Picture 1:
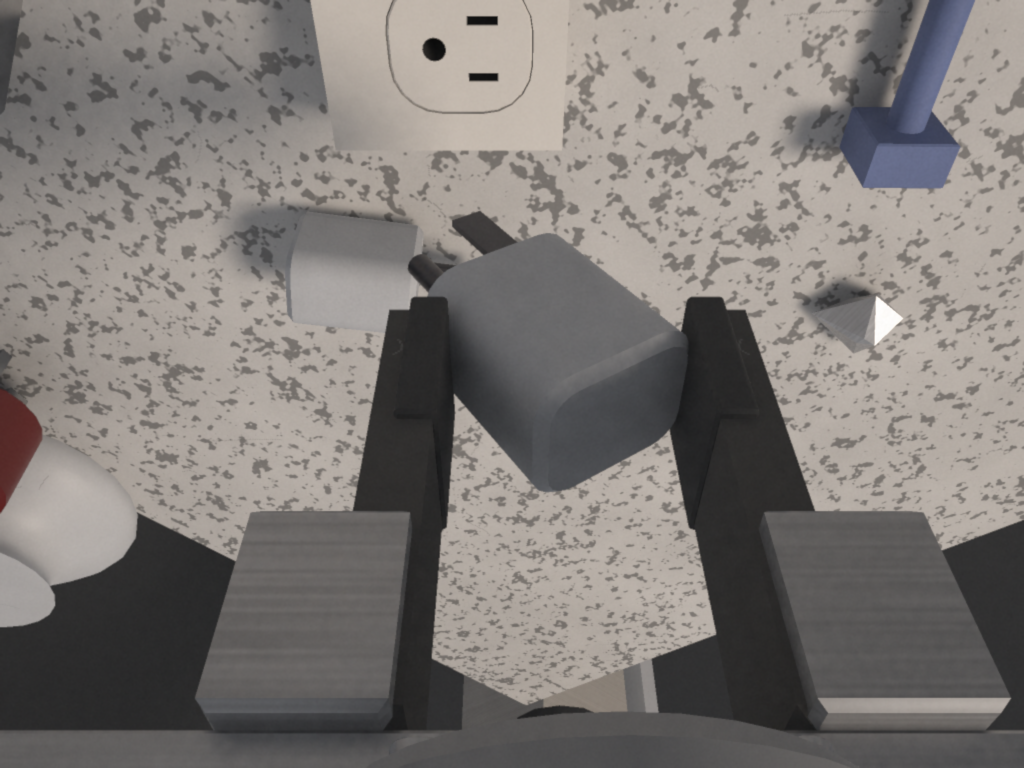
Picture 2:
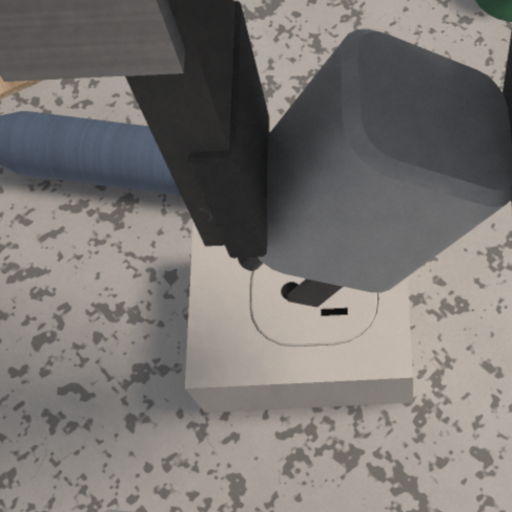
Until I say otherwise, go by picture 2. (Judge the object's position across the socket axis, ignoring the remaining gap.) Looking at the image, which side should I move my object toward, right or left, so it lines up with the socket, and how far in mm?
Right, 6.2 mm

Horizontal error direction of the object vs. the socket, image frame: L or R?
L

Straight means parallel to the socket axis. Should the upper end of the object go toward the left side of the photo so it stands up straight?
Yes

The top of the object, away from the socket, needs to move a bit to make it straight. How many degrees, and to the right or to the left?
32° to the left

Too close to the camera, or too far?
Too close.

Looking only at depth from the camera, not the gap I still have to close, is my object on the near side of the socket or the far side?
It's on the near side.
